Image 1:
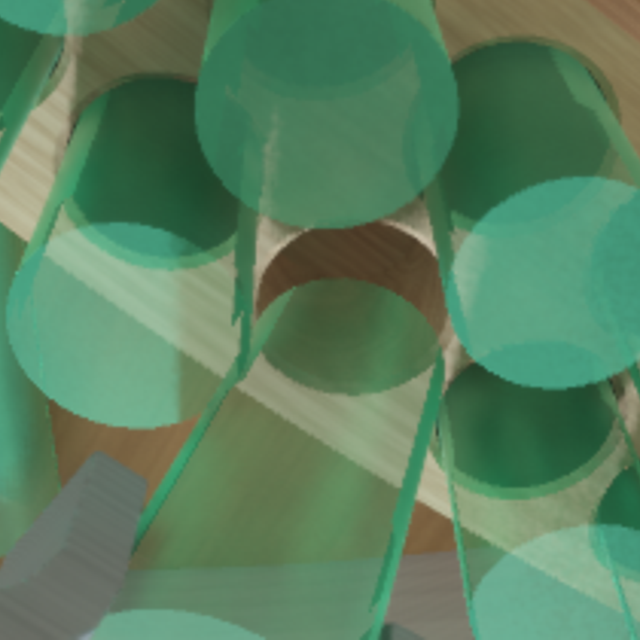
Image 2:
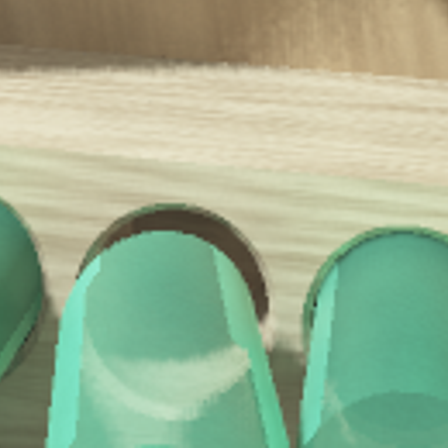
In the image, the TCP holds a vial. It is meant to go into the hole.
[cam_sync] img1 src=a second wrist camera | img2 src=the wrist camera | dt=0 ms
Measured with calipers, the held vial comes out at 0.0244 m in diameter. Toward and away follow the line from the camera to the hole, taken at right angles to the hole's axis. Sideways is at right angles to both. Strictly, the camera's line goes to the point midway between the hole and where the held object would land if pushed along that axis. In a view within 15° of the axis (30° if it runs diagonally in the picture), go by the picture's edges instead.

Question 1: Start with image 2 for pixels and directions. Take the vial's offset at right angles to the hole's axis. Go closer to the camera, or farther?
Farther.

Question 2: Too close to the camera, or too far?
Too close.

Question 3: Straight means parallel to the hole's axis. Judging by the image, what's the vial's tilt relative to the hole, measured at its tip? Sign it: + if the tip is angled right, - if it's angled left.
-11.0°

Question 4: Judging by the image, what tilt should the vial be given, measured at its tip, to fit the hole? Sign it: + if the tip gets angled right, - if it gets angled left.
11.0°

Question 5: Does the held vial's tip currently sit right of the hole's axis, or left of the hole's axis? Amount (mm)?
left, 0.9 mm

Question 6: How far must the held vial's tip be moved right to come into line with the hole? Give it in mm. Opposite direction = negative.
+0.9

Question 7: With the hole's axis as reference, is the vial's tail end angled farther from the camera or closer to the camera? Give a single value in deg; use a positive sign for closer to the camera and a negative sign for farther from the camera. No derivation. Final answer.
+7.3
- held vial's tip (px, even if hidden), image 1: (346, 363)
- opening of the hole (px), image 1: (354, 309)
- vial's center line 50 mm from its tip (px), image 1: (249, 595)
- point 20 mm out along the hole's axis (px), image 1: (360, 393)
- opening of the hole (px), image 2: (173, 310)
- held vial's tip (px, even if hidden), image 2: (157, 331)
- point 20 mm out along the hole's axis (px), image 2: (142, 390)
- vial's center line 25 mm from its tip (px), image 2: (165, 435)
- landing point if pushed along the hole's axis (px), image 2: (173, 293)
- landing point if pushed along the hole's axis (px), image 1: (344, 321)
